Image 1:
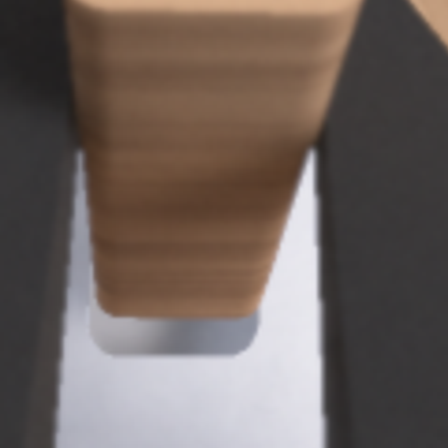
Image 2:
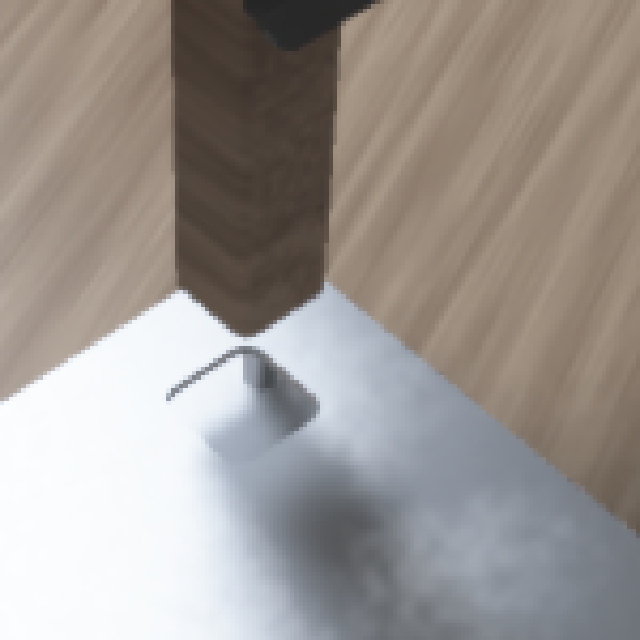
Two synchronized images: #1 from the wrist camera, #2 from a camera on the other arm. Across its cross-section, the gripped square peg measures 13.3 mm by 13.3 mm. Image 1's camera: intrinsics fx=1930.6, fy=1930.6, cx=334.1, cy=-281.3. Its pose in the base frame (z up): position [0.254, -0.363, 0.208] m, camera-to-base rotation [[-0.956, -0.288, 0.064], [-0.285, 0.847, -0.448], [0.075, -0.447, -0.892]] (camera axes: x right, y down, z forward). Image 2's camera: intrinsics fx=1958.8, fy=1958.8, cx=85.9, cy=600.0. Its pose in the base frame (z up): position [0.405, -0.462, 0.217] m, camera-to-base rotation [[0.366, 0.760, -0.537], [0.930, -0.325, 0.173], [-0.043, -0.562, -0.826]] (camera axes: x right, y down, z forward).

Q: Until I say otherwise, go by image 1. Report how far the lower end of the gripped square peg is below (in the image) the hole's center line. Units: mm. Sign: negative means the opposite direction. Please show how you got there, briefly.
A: Bottom at (181, 232), hole at (175, 269)
Gap along the axis ≈ 20.2 mm
Pushed straight in, it lands at (180, 280)
Its miss has a component of 10.9 px toward the bottom of the picture
Scale that way ≈ 11.43 px/mm
Offset = 10.9 / 11.43 = 1.0 mm
Answer: 1.0

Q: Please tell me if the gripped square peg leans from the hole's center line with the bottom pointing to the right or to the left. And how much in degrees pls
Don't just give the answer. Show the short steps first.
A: Bottom at (181, 232)
50 mm back along its center line: (199, 50)
If it were straight, that would be at (184, 49)
The difference has a component of 14.8 px to the right
At about 17.56 px/mm, that's 14.8 / 17.56 = 0.8 mm
Its tail end leans asin(0.8 / 50) = 1° that way, so its bottom points to the left
Answer: Left, 1°
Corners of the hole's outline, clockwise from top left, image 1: (94, 184), (260, 185), (258, 357), (86, 357)
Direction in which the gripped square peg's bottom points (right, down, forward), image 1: [-0.09, 0.45, 0.89]
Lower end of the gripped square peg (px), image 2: (250, 283)
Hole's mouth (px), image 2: (242, 403)
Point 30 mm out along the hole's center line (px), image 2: (248, 228)
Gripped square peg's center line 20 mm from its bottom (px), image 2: (253, 151)
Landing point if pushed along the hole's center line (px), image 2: (245, 397)
